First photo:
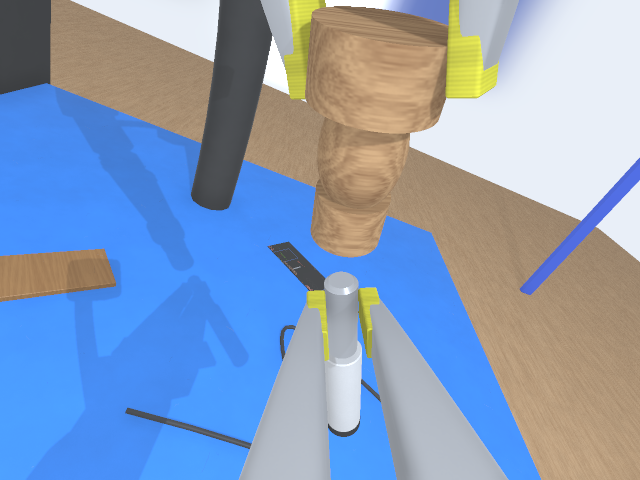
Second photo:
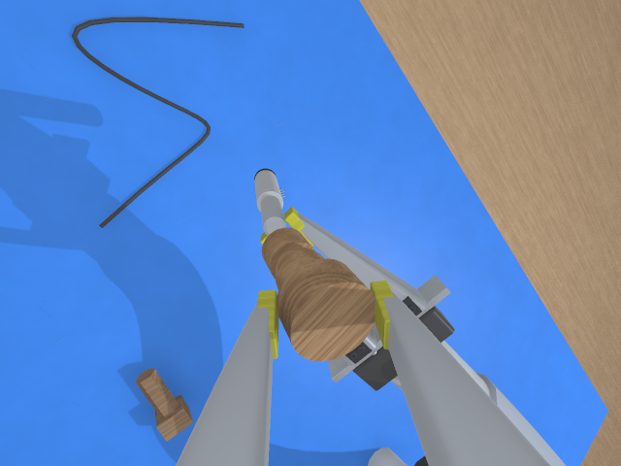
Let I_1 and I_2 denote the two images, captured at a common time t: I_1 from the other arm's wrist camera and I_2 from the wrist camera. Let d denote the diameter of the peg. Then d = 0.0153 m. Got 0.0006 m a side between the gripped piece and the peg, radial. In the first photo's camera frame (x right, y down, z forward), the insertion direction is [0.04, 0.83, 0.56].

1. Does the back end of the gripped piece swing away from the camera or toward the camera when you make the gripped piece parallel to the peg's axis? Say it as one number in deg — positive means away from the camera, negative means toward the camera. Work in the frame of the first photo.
7
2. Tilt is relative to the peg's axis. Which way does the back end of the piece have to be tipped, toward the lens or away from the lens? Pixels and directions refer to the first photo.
Away from the lens
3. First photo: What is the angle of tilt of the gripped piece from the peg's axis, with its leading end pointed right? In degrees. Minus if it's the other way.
-9
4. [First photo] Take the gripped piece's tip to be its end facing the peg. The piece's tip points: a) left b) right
a
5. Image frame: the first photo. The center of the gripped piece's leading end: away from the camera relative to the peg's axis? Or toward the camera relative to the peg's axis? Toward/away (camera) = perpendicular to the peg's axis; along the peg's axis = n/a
toward
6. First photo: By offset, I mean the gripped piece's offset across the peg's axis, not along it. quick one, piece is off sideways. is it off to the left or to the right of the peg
to the right
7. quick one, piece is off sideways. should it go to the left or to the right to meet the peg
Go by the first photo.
to the left
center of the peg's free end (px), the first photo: (341, 279)
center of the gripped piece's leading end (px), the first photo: (344, 233)
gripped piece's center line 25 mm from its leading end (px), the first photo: (356, 179)
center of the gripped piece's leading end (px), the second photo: (283, 248)
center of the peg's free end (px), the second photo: (275, 228)
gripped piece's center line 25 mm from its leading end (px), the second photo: (297, 268)
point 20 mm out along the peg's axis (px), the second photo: (277, 242)
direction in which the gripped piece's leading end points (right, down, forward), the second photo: [-0.37, -0.40, 0.84]
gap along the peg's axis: 26.2 mm
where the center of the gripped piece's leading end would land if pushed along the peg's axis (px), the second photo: (279, 230)
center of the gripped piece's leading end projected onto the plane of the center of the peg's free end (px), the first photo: (345, 284)
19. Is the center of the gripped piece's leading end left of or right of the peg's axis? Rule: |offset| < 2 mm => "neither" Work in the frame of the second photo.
right
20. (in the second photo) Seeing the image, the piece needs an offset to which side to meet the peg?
The left
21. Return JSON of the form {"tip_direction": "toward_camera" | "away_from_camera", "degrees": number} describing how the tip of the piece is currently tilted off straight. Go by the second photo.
{"tip_direction": "toward_camera", "degrees": 2}
